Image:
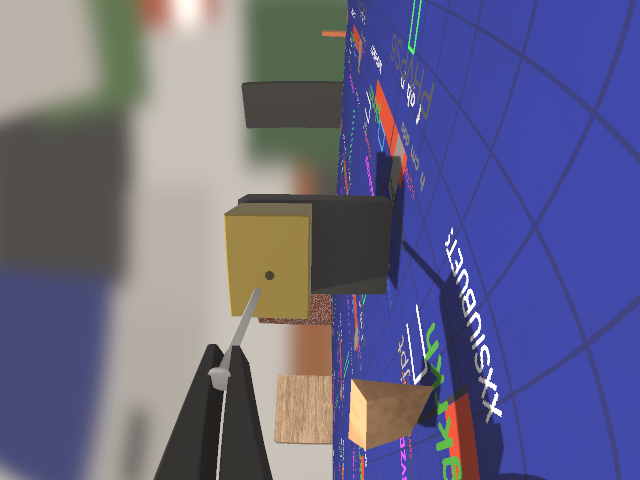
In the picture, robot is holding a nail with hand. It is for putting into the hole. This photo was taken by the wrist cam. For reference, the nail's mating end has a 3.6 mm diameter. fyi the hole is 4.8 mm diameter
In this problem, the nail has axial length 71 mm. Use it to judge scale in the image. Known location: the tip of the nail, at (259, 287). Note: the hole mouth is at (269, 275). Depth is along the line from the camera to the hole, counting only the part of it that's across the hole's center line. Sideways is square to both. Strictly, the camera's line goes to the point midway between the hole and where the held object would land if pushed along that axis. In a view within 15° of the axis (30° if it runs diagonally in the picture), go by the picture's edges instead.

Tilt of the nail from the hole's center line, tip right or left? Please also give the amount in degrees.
0°

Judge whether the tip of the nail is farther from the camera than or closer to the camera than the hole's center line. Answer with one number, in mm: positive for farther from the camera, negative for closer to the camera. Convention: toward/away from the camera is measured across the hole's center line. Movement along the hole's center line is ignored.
4.9

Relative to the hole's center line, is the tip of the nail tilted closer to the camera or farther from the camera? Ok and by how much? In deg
0°

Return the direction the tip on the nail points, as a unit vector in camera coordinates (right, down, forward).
[0.00, -0.25, 0.97]

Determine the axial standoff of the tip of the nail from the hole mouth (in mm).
6.6 mm

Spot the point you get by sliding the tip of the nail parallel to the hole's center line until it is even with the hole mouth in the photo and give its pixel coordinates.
(261, 282)

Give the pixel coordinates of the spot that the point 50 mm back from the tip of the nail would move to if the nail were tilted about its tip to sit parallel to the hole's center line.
(235, 343)

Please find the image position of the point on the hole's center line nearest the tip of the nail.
(267, 280)
